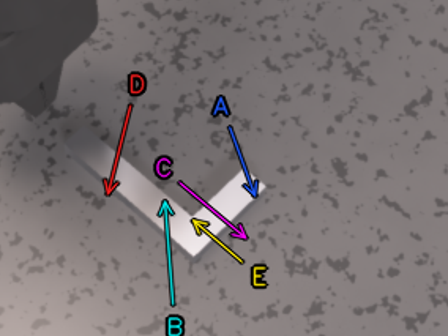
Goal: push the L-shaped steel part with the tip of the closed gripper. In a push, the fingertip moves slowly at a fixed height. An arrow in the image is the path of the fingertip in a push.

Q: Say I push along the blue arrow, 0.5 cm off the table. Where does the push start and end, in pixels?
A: From (229, 127) to (254, 195)

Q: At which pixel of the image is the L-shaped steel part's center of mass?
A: (163, 196)

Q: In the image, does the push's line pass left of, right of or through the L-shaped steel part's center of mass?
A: Right of it

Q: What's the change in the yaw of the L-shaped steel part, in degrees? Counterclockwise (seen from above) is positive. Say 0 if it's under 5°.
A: -19
